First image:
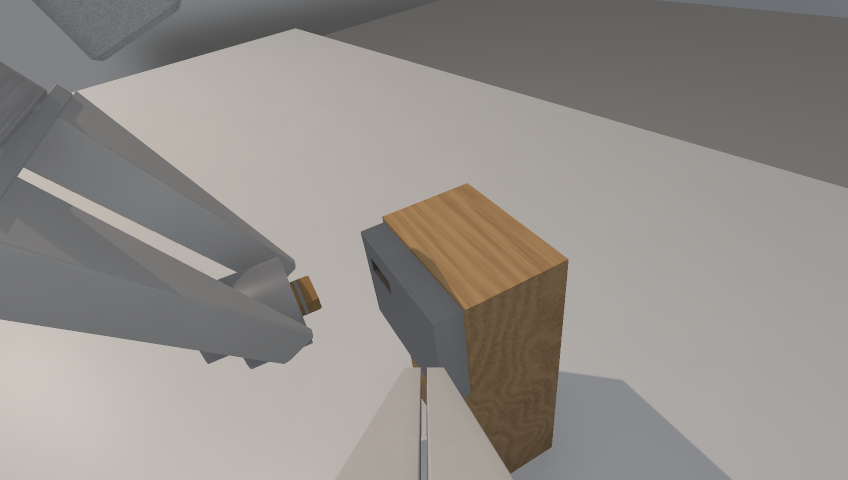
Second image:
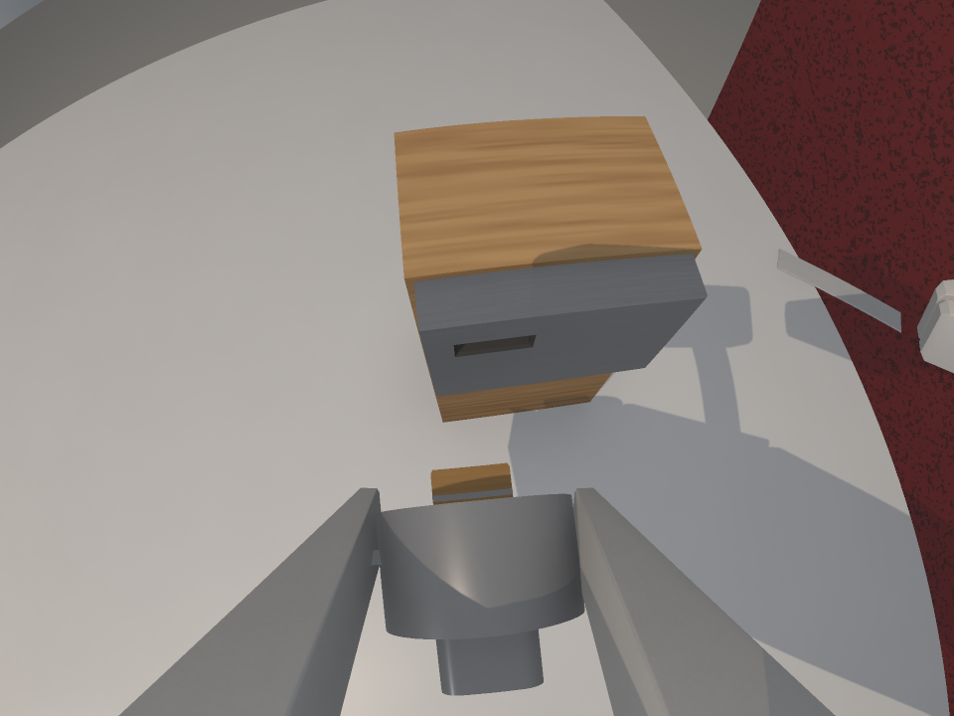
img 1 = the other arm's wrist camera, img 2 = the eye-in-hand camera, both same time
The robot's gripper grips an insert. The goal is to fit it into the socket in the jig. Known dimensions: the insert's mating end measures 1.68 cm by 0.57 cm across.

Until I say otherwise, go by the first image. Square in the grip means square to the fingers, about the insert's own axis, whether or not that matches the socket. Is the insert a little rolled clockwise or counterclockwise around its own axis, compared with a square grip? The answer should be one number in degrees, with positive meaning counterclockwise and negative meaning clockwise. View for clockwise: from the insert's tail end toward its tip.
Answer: 0
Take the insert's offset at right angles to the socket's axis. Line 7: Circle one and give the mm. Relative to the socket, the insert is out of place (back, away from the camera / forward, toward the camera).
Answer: Back, away from the camera, 7.9 mm
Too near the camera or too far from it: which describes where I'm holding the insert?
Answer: Too far from it.
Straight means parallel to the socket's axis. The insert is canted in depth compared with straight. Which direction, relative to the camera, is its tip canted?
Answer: Toward the camera
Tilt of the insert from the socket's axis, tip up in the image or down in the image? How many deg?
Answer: Down, 1 deg
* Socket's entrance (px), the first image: [381, 276]
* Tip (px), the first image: [315, 291]
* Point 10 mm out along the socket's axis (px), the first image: [359, 285]
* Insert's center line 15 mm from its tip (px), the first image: [280, 305]
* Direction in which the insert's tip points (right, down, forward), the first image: [0.89, -0.35, 0.29]
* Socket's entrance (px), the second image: [494, 346]
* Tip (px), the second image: [469, 468]
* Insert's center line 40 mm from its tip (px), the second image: [488, 650]
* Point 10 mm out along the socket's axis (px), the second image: [501, 387]
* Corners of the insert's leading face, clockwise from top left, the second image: [432, 470], [507, 462], [505, 466], [434, 473]
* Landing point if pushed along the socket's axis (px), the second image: [454, 353]
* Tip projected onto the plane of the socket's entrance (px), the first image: [372, 266]
